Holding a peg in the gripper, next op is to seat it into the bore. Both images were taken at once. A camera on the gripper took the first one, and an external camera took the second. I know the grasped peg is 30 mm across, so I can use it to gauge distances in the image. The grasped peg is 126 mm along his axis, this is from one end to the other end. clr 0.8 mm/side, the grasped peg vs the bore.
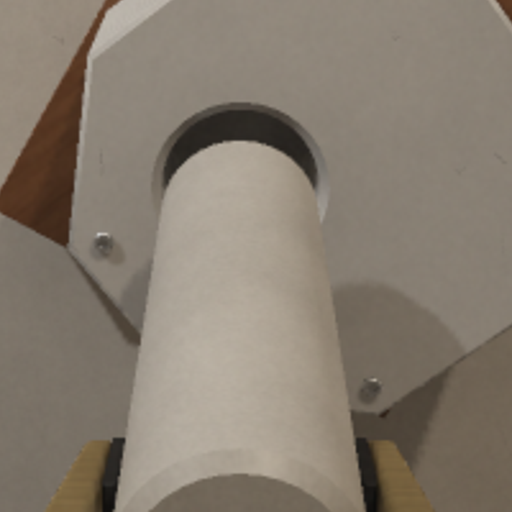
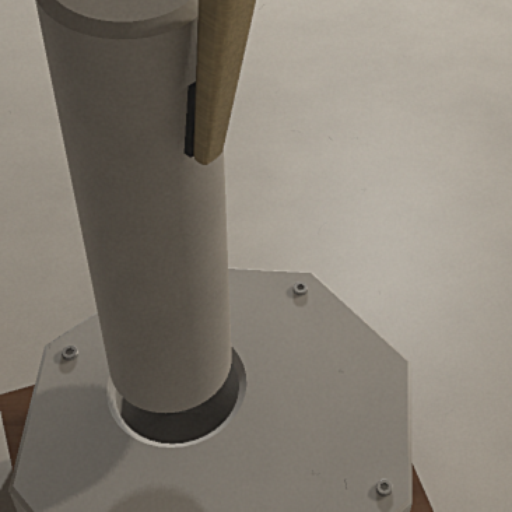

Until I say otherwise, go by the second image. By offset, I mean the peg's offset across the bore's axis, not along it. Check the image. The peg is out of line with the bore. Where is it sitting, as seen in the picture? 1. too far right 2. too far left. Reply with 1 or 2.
2
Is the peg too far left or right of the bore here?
left
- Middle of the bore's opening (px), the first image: [240, 188]
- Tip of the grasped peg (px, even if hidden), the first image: [239, 213]
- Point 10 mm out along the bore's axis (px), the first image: [240, 204]
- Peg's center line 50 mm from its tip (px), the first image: [239, 313]
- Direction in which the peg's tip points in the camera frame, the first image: [0.00, -0.35, 0.94]
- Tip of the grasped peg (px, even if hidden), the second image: [171, 363]
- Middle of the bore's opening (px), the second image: [177, 385]
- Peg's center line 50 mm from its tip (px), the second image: [157, 243]
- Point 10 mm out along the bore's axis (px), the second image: [175, 365]
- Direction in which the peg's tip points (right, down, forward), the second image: [-0.13, 0.65, 0.75]
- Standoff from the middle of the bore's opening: 11.9 mm
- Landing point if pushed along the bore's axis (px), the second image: [174, 387]
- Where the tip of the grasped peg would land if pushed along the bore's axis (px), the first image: [239, 193]
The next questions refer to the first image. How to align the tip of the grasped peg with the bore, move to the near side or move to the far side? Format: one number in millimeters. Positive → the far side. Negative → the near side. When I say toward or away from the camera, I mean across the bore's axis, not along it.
-1.0
